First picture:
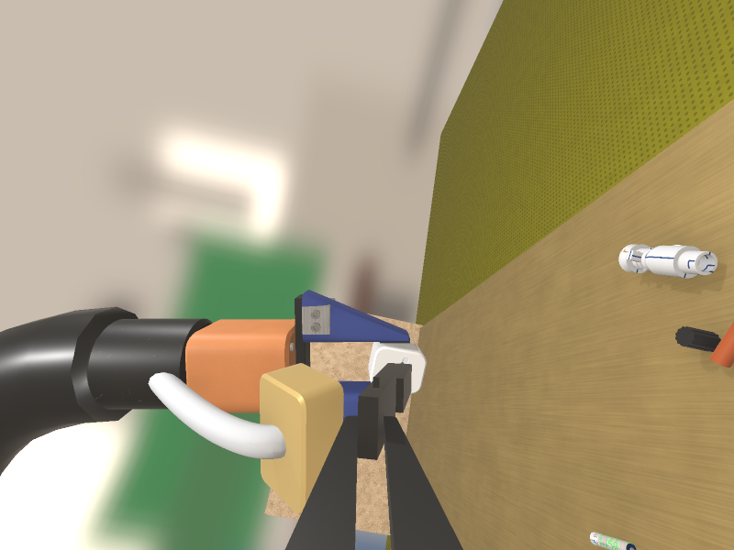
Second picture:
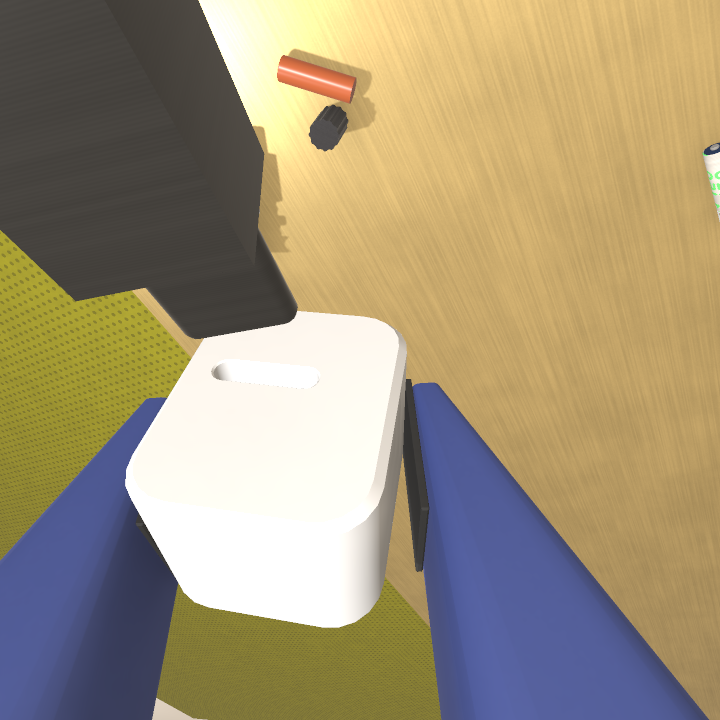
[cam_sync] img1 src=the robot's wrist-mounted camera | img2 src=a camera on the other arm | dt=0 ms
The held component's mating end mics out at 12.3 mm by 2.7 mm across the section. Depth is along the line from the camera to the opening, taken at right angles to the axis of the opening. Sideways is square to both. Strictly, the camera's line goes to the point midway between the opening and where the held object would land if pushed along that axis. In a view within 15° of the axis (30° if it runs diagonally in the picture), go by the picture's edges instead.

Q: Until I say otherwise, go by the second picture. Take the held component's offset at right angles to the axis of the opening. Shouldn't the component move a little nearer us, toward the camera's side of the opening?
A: No

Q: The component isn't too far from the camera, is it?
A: No, it isn't.

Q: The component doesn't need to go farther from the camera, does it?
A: Yes, it does.

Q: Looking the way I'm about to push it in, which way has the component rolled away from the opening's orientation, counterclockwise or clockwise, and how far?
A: Counterclockwise, 11°.

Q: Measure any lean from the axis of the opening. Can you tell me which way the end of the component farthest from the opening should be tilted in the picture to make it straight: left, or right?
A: Right

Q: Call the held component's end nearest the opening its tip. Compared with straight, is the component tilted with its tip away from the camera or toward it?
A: It's tilted with its tip away from the camera.

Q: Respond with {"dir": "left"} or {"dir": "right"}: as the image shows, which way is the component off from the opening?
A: {"dir": "left"}

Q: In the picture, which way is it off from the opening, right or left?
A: left

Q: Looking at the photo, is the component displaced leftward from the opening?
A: Yes
